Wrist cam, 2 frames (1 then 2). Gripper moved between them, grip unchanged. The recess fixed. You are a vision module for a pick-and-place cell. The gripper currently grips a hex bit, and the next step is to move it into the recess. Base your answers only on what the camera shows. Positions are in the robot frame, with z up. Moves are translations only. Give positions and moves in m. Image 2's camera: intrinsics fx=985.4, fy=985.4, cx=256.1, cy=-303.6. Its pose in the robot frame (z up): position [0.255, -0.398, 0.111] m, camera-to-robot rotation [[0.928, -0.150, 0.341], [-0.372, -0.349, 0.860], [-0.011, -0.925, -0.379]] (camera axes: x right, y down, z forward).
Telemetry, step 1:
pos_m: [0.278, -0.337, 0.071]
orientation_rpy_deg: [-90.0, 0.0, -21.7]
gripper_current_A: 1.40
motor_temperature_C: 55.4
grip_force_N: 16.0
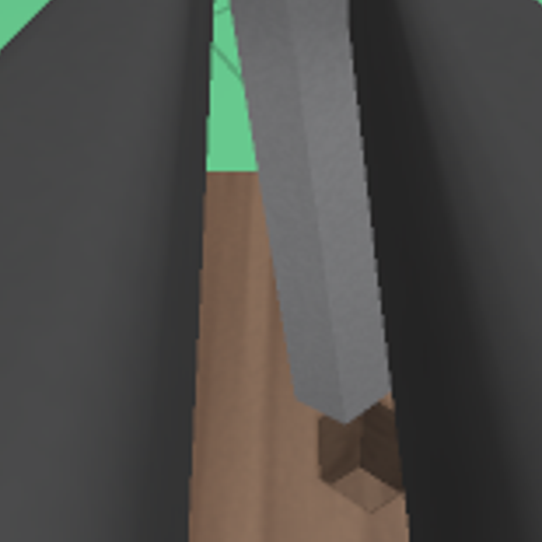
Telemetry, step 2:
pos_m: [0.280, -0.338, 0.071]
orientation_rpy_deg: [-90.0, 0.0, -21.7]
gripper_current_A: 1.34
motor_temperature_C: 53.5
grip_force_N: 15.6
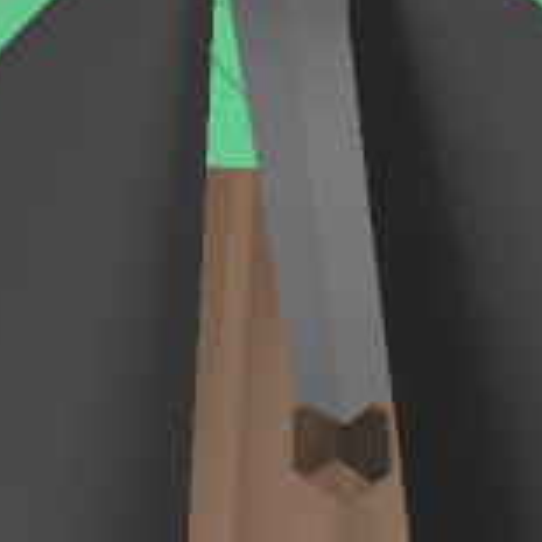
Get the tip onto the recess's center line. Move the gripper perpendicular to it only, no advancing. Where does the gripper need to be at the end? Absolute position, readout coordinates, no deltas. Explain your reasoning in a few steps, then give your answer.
Now at [0.280, -0.338, 0.071]
Move by [0.000, -0.001, 0.000]
x: 0.280 + 0.000 = 0.280
y: -0.338 - 0.001 = -0.339
z: 0.071 + 0.000 = 0.071
=> [0.280, -0.339, 0.071]
